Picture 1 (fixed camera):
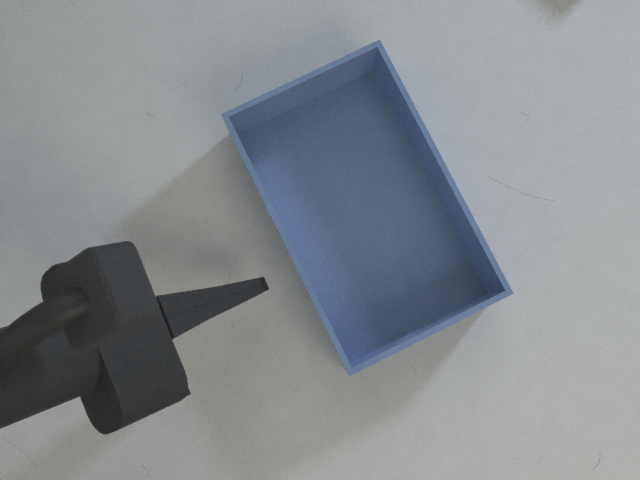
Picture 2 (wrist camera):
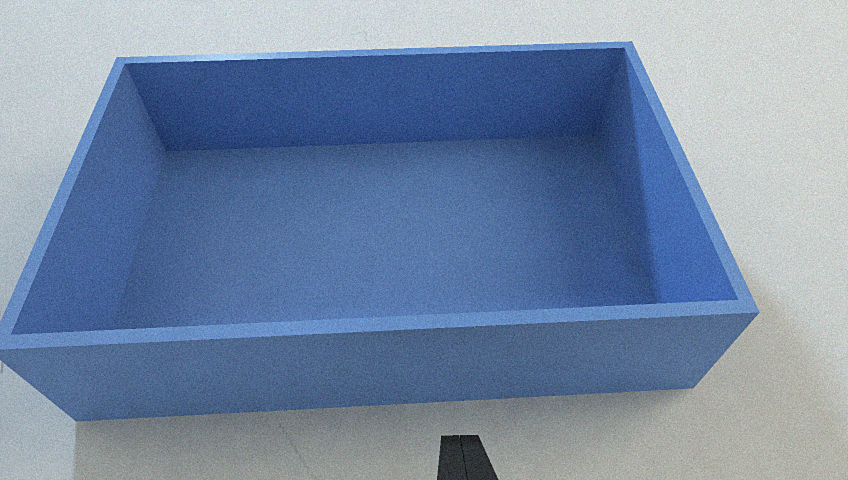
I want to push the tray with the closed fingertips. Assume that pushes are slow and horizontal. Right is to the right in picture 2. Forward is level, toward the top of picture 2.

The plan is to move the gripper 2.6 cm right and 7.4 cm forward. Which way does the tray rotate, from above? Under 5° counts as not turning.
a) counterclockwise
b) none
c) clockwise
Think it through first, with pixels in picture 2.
The push goes from [459, 463] to [529, 234].
In picture 2, it goes mostly up.
The center of mass is at [385, 225]. Projected to the push's height, it's at [383, 207].
The push's line passes right of the center of mass.
Pushing up, right of the center of mass, turns it counterclockwise.
Answer: a
